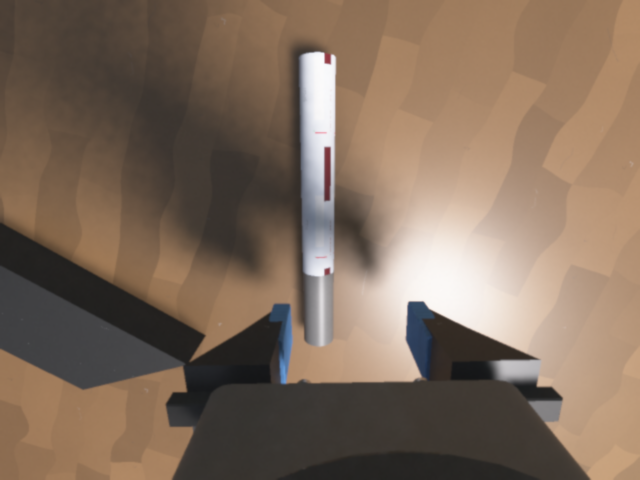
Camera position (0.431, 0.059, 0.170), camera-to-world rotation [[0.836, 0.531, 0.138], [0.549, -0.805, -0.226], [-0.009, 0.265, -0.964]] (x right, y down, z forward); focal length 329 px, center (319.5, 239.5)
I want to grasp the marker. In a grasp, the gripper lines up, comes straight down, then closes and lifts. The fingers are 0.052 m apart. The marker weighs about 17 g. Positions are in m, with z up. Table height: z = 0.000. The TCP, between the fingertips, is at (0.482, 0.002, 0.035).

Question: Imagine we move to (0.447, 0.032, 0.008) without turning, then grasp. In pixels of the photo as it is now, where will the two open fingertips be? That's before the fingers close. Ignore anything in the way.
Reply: (269, 216) and (373, 213)

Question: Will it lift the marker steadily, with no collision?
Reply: Yes.

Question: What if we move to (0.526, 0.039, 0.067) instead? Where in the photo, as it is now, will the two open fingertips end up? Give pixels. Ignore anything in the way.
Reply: (443, 351) and (592, 348)
